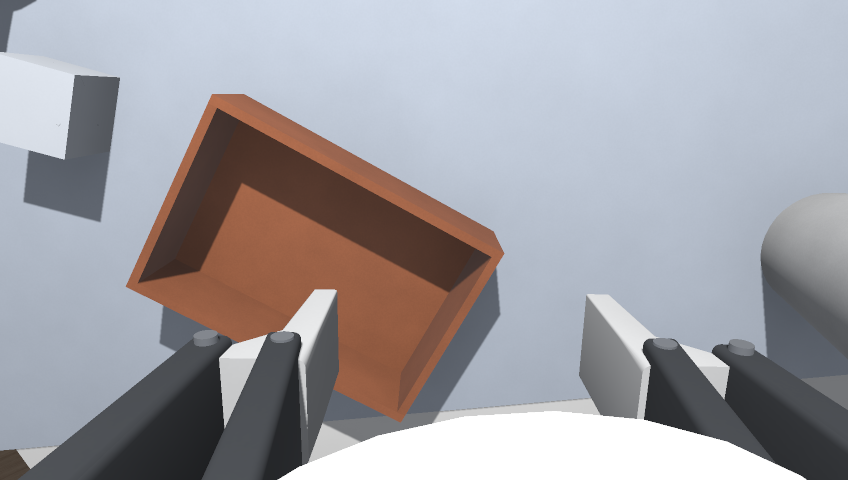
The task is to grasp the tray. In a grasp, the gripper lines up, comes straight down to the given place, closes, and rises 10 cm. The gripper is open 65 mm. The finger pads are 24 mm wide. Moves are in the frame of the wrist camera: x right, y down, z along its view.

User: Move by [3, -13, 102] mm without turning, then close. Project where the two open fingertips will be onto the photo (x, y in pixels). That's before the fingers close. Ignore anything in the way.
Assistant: [379, 266] and [526, 269]

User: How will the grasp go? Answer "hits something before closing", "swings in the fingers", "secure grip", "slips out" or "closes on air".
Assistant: secure grip
